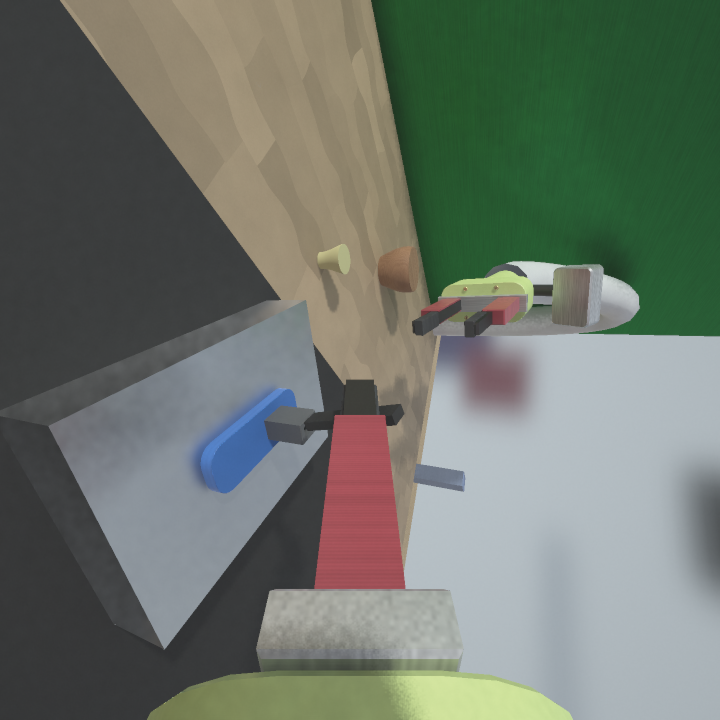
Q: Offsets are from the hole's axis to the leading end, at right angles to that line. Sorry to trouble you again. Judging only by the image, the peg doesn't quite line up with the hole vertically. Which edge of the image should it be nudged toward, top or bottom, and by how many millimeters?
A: Bottom, 2.8 mm
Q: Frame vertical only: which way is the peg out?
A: Toward the top
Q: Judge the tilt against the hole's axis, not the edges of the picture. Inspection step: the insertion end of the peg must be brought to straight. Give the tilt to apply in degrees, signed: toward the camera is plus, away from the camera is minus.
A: 15°
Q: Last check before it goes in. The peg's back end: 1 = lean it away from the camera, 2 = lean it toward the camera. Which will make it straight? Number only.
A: 1
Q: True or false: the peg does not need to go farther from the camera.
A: False
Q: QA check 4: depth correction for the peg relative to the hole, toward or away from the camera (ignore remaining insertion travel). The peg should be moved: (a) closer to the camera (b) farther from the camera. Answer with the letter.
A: b
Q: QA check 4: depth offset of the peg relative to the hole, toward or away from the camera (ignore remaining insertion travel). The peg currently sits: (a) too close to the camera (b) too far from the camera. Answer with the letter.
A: a
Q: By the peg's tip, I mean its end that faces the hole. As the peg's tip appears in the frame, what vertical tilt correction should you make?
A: Tip tilted up
